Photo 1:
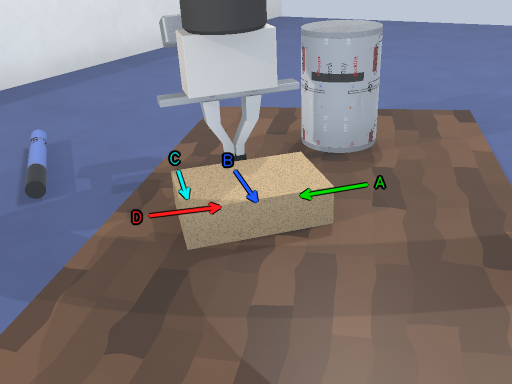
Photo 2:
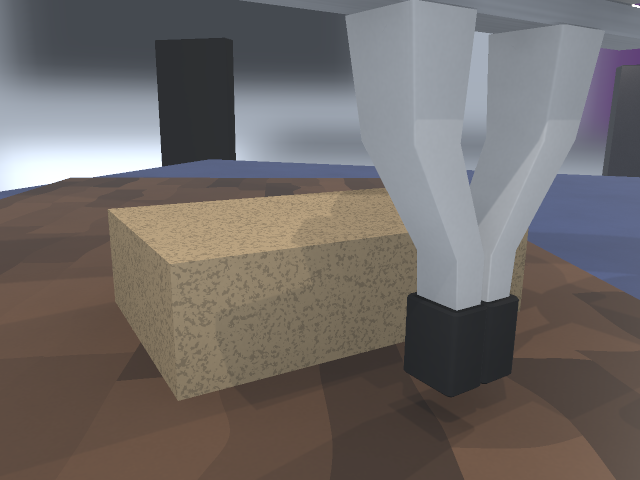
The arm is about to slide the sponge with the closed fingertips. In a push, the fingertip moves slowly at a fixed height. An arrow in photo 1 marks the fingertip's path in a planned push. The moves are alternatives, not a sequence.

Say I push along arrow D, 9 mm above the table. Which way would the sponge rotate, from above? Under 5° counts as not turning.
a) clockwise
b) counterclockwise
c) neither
c

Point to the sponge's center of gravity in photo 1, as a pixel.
[249, 196]

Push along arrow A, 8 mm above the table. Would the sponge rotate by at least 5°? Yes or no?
No
